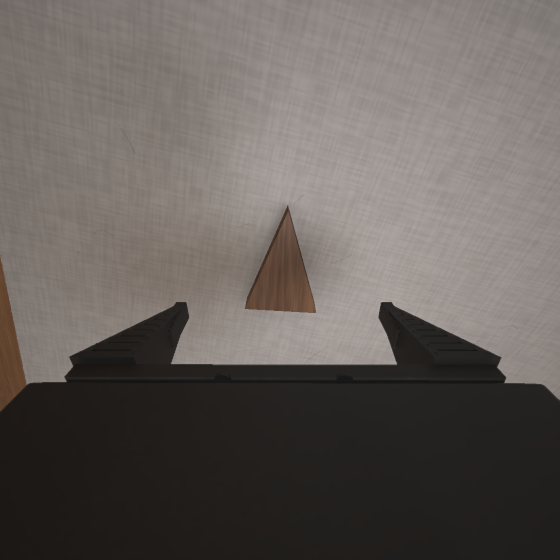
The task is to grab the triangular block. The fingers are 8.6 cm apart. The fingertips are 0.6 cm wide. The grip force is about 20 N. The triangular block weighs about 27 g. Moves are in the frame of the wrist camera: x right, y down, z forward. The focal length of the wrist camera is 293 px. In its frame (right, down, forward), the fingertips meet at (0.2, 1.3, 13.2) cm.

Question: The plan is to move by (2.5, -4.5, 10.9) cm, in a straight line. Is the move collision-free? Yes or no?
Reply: No

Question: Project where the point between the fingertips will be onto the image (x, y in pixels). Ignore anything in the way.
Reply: (312, 242)

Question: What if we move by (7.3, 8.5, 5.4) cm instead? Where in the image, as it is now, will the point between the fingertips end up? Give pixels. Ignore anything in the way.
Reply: (397, 435)

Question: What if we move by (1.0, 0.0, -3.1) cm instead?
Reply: (313, 318)

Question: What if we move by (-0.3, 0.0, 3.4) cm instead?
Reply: (278, 303)

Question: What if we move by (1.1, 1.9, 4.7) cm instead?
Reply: (300, 333)
